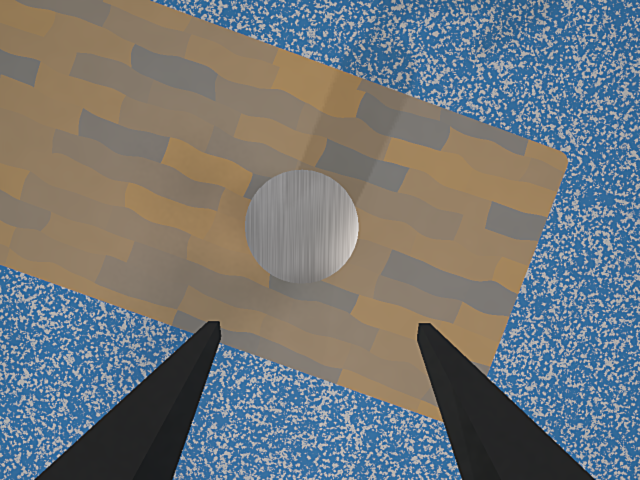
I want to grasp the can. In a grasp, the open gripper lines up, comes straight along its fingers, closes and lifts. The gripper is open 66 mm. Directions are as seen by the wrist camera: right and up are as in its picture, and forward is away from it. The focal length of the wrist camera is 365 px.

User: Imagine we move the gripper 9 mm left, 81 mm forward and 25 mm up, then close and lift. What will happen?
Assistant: It's held firmly, and lifts cleanly.
